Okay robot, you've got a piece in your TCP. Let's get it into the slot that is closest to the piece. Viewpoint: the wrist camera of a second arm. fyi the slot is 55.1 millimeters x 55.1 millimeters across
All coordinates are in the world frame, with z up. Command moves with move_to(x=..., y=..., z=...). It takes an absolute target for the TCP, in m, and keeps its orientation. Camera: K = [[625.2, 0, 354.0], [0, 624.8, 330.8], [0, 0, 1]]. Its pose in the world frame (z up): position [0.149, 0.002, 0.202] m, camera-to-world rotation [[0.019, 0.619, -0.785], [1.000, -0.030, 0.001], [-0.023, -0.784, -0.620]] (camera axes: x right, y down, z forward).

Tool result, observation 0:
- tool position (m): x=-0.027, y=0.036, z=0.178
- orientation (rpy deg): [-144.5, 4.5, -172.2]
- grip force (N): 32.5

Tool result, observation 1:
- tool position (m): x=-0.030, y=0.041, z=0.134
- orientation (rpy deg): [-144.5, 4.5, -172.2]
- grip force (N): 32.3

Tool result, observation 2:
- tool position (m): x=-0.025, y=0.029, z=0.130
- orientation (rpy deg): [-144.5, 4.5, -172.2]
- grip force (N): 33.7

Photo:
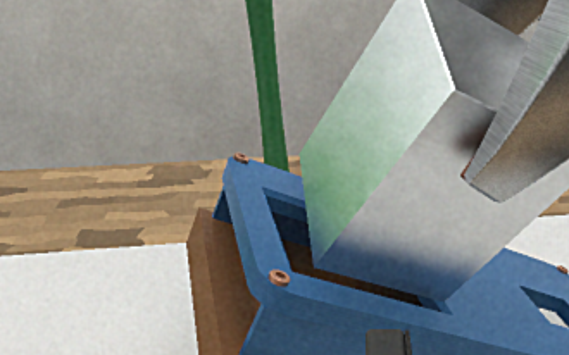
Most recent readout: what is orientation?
[-144.5, 4.5, -172.2]
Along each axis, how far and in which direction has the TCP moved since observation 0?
x=0.002, y=-0.007, z=-0.048
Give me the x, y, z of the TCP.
x=-0.025, y=0.029, z=0.130
